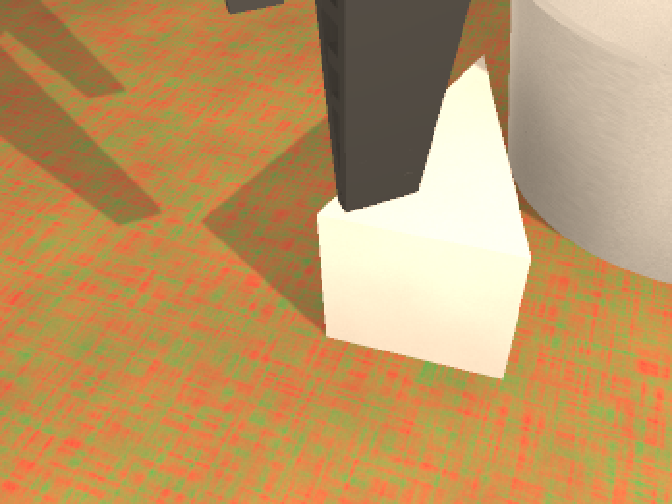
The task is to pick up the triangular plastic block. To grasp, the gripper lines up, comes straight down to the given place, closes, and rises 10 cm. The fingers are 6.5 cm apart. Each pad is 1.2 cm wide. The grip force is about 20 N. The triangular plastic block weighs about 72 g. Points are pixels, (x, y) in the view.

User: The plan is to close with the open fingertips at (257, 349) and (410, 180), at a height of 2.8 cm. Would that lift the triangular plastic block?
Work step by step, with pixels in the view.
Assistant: Way in: a finger hits the triangular plastic block at (434, 138).
Answer: No
